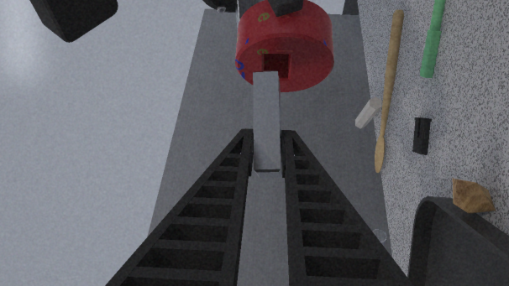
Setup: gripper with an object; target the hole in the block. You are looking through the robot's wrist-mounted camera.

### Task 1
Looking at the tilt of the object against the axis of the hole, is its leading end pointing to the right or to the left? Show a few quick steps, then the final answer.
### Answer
Leading end at [267, 77]
30 mm back along its center line: [268, 141]
If it were straight, that would be at [265, 136]
The difference has a component of 3.4 px to the right
At about 2.31 px/mm, that's 3.4 / 2.31 = 1.5 mm
Its rear end leans asin(1.5 / 30) = 3° that way, so its leading end points to the left
Answer: Left
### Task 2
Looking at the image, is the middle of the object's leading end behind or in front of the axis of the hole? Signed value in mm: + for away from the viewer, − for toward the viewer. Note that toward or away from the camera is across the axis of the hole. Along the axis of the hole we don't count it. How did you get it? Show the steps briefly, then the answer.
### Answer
Leading end at [267, 77], hole at [276, 67]
Gap along the axis ≈ 9.3 mm
Pushed straight in, it lands at [267, 61]
Its miss has a component of 6.2 px toward the viewer
Scale that way ≈ 1.25 px/mm
Offset = 6.2 / 1.25 = 5.0 mm
Answer: -5.0
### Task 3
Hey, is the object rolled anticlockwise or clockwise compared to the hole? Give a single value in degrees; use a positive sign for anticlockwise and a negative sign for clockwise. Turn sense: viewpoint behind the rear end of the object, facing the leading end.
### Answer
5
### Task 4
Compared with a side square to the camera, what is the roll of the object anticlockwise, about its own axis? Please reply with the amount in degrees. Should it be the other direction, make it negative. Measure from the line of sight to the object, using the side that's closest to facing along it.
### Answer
4
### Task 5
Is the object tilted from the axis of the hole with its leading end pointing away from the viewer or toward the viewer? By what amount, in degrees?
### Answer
Toward, 11°
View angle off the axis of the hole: 54°
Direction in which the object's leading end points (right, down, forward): [0.00, -0.96, 0.27]
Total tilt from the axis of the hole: 12°
